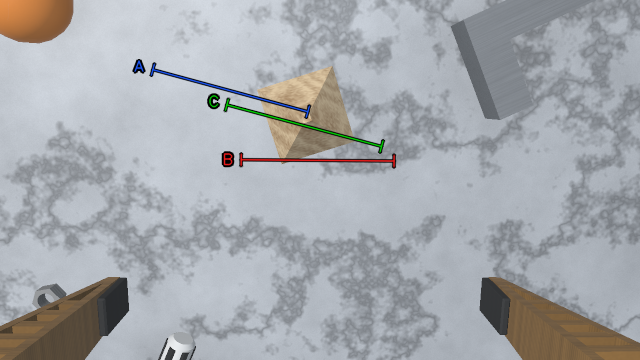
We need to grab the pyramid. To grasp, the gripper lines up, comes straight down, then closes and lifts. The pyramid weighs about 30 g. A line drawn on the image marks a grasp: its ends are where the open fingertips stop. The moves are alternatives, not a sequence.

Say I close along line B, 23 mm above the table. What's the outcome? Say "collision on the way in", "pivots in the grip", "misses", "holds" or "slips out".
misses

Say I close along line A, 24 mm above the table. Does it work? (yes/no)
no
